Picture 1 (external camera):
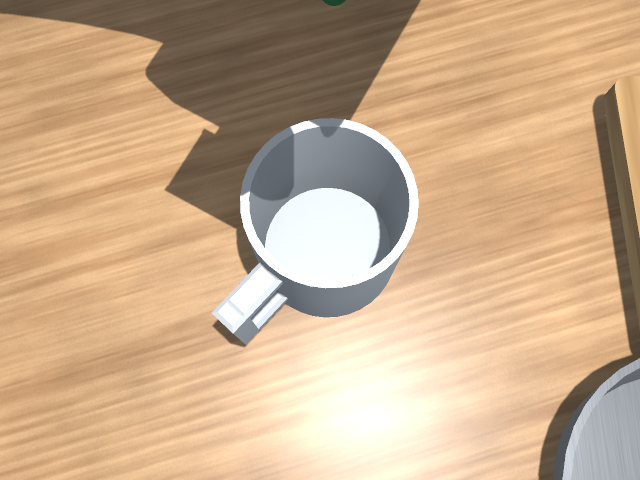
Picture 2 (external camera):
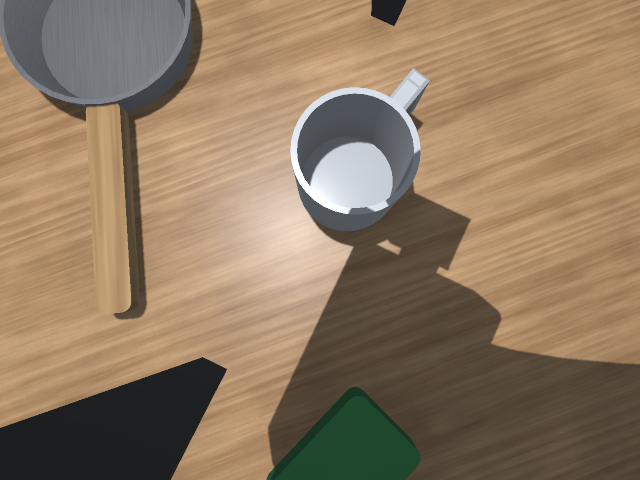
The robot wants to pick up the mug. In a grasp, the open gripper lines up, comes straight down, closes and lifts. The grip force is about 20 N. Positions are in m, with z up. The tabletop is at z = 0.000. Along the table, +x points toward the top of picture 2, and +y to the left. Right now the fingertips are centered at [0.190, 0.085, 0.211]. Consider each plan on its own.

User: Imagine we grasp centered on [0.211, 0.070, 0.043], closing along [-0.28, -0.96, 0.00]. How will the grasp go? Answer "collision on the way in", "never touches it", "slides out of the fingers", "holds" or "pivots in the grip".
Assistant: slides out of the fingers

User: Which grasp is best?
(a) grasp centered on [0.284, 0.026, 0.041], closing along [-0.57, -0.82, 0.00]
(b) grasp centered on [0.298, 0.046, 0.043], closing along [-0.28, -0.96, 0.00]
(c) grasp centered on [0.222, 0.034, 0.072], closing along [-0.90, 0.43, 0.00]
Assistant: (a)

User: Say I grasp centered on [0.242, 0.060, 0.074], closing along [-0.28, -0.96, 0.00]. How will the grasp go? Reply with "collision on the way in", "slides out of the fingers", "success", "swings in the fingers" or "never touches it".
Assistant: success

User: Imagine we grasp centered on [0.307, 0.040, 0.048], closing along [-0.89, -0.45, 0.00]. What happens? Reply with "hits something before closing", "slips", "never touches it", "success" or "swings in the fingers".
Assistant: slips

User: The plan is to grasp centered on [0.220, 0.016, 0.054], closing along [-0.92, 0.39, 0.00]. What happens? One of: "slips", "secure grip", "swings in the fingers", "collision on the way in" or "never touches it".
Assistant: never touches it

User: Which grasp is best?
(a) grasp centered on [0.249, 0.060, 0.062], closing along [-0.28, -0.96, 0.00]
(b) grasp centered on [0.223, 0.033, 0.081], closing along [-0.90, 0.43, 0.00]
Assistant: (a)

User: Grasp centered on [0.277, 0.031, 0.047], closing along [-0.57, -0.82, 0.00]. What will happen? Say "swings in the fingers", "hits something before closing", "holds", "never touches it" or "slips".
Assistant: holds

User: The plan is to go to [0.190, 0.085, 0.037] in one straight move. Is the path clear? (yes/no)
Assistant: yes

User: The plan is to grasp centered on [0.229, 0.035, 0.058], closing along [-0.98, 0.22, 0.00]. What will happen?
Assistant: A finger hits the mug on the way in.

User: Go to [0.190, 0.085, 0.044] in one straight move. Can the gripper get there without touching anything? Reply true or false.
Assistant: true
